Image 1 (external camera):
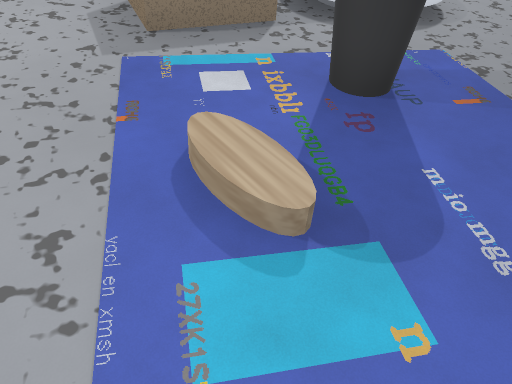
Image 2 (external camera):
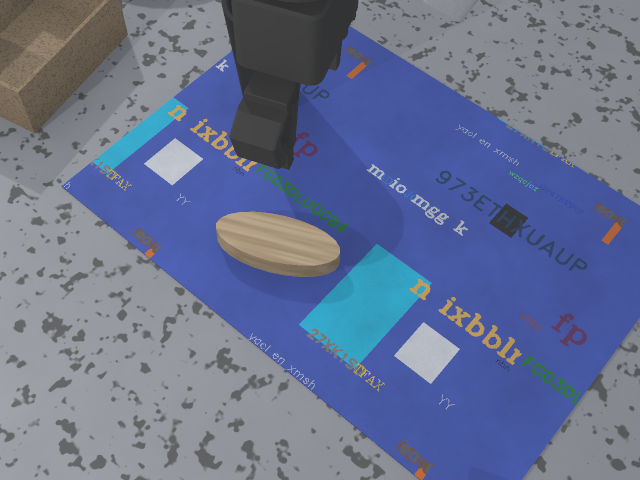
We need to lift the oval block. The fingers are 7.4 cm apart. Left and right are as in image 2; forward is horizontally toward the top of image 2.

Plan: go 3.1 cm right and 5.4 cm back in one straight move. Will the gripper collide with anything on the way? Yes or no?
No
